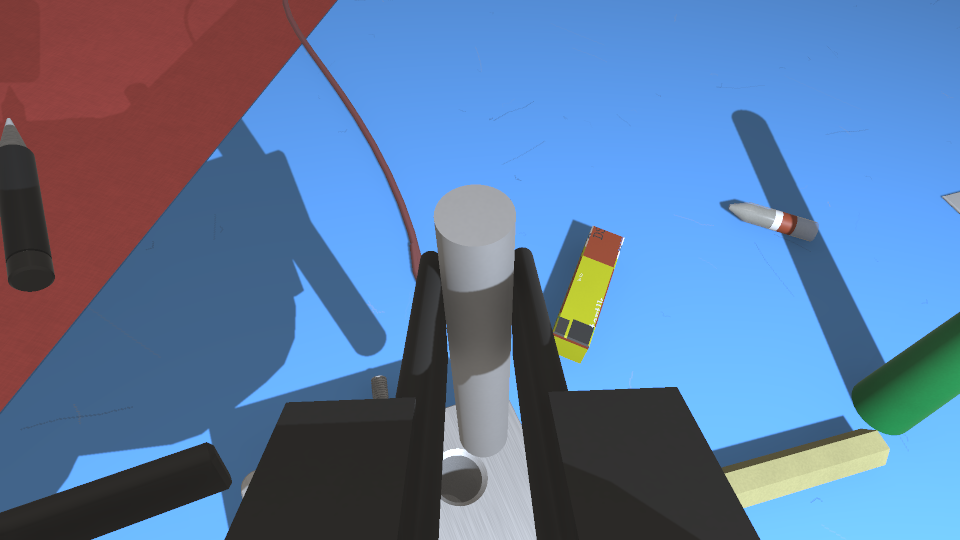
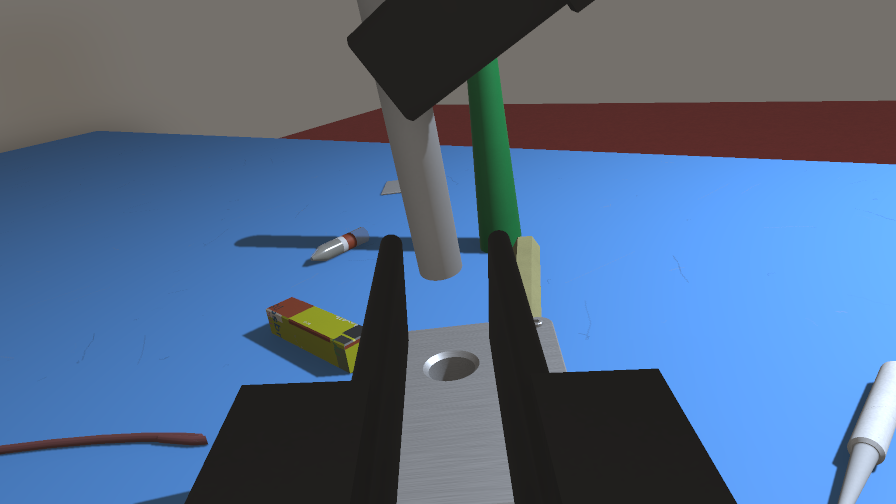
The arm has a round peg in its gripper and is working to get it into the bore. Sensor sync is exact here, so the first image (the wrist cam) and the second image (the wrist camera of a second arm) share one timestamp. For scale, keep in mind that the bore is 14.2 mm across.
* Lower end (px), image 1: [483, 433]
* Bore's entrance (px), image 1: [459, 476]
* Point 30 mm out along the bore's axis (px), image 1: [473, 434]
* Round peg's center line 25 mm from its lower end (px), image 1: [481, 390]
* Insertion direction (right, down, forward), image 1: [-0.15, 0.61, 0.78]
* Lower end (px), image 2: [440, 268]
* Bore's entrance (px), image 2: [451, 365]
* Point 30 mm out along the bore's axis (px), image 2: [437, 274]
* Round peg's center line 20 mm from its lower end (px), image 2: [428, 206]
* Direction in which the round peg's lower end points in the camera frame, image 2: [0.17, 0.84, 0.51]
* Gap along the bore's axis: 30.7 mm
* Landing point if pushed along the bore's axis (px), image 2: [454, 360]
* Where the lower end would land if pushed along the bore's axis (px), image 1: [467, 477]

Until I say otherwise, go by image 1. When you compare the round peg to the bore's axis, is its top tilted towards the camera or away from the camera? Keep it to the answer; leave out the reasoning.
Towards

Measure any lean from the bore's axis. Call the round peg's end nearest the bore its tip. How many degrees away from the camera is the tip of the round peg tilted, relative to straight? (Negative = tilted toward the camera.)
4.7°

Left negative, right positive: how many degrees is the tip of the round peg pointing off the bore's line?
8.6°

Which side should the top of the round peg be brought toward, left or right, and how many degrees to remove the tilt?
Right, 8.6°

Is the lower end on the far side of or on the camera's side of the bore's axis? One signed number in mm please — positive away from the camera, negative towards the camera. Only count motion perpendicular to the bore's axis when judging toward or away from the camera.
0.8

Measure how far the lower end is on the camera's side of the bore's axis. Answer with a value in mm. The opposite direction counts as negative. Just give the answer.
-0.8

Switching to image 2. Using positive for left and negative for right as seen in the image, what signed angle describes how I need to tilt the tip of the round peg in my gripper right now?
3.0°

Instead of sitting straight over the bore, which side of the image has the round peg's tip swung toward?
Right

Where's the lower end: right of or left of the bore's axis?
Right
